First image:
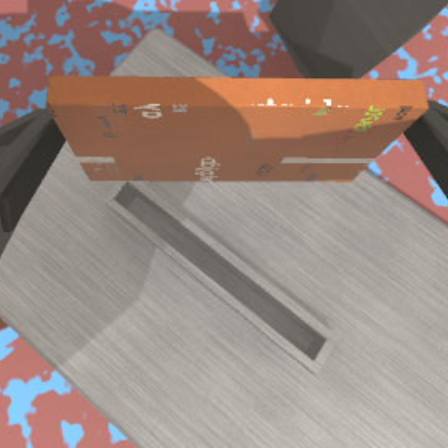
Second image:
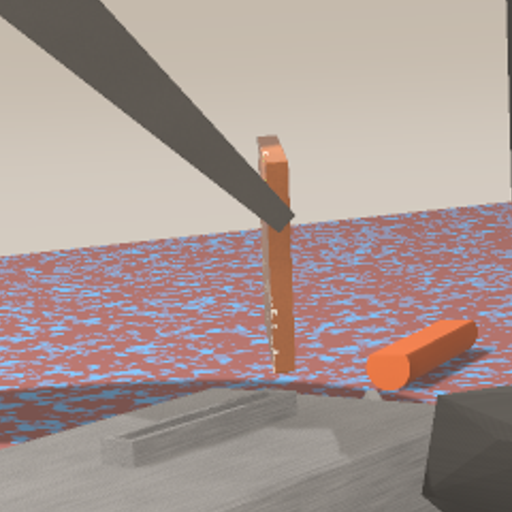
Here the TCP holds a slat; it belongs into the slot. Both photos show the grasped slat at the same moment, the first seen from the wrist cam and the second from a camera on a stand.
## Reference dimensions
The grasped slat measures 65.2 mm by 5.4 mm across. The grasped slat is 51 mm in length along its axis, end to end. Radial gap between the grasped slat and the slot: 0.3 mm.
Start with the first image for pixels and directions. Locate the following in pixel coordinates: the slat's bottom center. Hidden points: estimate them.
(221, 171)
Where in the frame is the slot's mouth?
(214, 265)
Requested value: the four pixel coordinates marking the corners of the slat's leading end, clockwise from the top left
(91, 159), (348, 161), (350, 182), (90, 181)
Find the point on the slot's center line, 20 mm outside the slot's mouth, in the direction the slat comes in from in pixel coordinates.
(214, 256)
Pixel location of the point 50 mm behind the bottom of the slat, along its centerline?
(238, 93)
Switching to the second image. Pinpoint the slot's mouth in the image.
(203, 413)
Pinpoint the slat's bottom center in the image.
(279, 345)
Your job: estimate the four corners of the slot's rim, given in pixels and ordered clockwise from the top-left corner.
(112, 437), (267, 390), (285, 391), (131, 439)
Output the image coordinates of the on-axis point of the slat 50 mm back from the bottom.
(271, 151)
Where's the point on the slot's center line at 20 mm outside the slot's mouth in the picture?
(198, 337)
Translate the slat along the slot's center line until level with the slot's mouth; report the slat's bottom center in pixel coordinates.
(282, 410)
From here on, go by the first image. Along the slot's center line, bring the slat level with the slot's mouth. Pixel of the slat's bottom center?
(220, 186)
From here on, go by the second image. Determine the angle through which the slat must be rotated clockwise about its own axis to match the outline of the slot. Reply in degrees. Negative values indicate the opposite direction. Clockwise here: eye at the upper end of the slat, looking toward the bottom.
37.6
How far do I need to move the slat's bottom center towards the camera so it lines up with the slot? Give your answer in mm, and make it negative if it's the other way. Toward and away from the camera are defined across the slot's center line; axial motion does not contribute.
-1.8
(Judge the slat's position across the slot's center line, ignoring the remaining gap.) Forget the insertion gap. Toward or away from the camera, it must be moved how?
Away from the camera
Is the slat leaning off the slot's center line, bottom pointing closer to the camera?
No
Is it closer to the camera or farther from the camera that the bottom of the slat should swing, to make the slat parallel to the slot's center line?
Closer
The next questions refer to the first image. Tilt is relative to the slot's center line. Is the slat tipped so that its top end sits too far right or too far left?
right
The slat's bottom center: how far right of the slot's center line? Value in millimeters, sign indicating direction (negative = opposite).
1.8
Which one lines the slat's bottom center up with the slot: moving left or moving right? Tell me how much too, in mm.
Left, 1.8 mm
